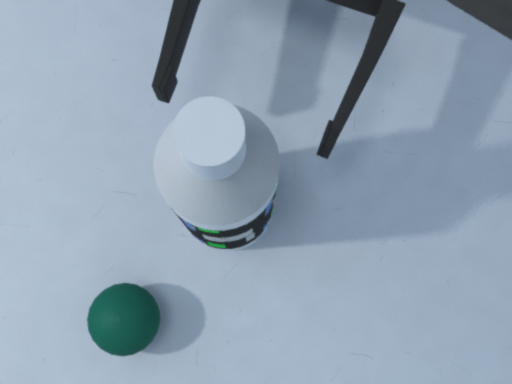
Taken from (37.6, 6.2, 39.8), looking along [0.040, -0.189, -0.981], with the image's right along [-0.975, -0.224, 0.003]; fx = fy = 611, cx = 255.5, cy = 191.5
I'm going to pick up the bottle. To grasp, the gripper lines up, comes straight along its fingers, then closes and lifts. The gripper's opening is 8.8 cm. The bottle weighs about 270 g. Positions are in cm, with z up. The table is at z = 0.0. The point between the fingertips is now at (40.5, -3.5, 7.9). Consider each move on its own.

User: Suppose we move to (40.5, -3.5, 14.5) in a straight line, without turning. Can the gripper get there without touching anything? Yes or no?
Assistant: Yes

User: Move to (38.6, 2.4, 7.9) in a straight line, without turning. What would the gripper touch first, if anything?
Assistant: The bottle

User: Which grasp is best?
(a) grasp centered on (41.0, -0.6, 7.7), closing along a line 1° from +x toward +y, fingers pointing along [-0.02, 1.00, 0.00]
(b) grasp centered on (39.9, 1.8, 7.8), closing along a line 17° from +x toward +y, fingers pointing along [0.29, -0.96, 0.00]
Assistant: (a)

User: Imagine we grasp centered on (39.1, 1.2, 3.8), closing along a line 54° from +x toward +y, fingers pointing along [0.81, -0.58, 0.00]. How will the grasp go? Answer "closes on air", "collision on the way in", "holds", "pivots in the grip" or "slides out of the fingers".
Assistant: slides out of the fingers

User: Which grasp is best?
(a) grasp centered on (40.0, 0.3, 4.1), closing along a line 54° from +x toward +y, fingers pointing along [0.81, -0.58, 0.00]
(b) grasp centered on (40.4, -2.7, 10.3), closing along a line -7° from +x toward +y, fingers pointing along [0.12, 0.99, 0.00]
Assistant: (a)

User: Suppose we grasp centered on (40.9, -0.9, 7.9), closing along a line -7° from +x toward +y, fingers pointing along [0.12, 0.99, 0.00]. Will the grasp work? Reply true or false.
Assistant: true

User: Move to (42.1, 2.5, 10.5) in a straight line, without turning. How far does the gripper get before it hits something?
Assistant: All the way

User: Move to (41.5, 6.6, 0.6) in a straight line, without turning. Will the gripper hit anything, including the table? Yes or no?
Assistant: Yes

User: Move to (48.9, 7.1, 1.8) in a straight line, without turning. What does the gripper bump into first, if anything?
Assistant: The bottle

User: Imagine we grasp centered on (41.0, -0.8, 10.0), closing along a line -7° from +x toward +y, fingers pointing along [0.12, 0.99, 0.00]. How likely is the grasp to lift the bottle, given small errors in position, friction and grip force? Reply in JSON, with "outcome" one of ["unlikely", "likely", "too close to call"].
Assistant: {"outcome": "likely"}

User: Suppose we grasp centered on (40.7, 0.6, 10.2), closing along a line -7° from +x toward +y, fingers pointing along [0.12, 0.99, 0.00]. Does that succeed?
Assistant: Yes
